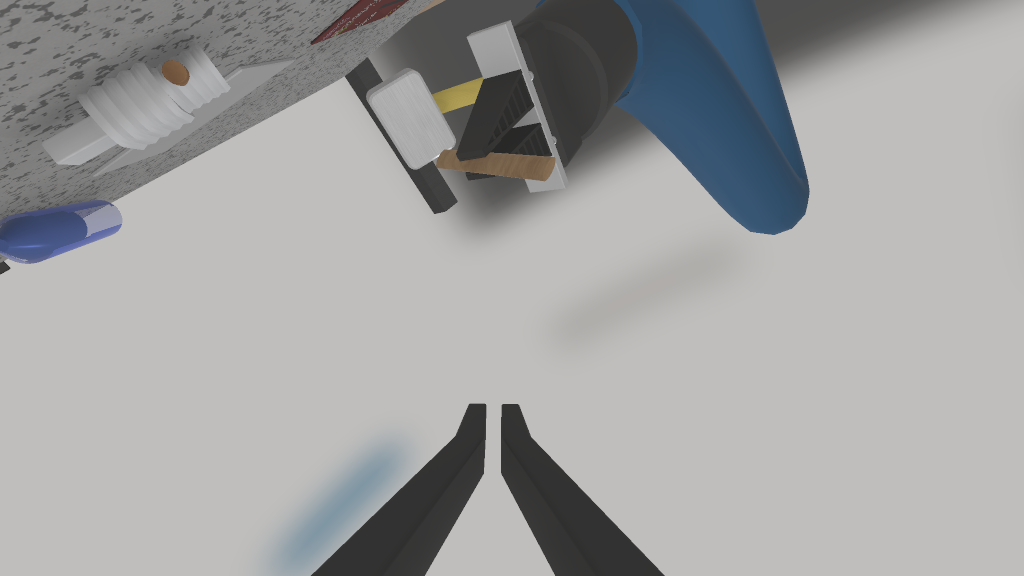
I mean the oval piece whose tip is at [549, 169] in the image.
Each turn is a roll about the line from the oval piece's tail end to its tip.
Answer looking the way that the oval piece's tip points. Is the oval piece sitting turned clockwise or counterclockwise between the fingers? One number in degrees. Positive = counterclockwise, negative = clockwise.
-29
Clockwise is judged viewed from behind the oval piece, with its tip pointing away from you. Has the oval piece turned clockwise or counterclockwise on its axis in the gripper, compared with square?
Clockwise
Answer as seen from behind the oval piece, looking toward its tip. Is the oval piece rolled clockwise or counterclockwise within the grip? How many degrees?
29° clockwise
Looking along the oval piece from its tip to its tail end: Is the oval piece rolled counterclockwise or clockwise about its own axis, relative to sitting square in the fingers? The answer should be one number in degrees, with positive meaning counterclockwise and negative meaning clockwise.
29
